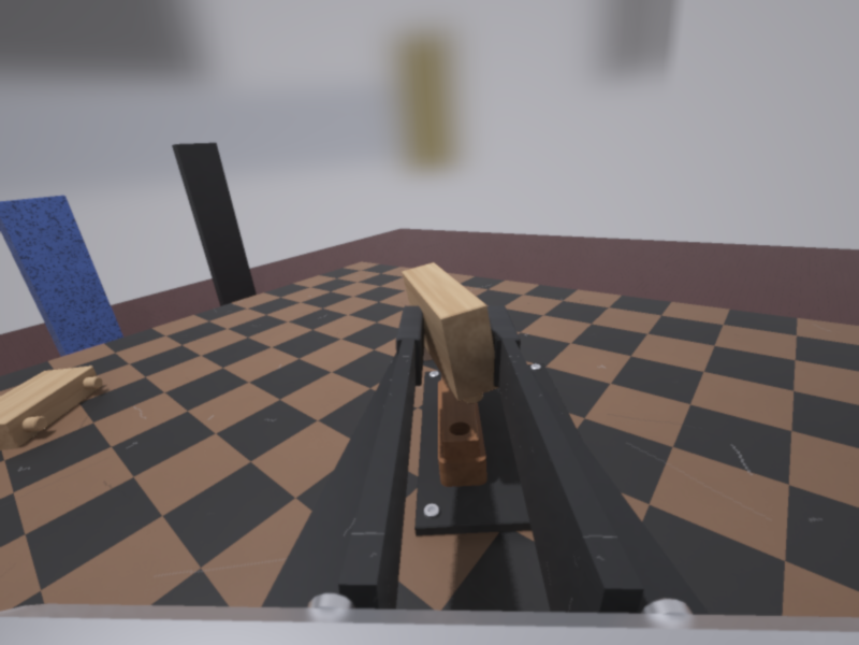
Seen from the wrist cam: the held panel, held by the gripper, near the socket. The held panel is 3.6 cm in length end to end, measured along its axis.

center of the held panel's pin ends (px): (454, 371)
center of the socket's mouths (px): (457, 397)
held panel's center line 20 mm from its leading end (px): (445, 326)
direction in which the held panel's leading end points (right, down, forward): [0.20, 0.89, 0.40]
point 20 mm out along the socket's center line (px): (453, 352)
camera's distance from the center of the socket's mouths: 16.6 cm
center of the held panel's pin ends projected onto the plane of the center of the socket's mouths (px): (456, 397)
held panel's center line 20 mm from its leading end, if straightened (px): (451, 324)

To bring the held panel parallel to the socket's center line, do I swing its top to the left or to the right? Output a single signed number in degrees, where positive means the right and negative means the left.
6

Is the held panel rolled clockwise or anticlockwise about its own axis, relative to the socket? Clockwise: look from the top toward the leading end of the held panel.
anticlockwise

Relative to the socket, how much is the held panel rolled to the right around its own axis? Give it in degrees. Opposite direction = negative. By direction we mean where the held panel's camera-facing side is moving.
16

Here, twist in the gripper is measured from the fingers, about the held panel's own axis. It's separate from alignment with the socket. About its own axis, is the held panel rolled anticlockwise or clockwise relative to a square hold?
anticlockwise

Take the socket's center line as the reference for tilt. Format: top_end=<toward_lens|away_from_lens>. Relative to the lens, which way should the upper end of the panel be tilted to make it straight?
top_end=away_from_lens

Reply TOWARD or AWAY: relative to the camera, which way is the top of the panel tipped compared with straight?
TOWARD
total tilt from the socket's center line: 7 degrees
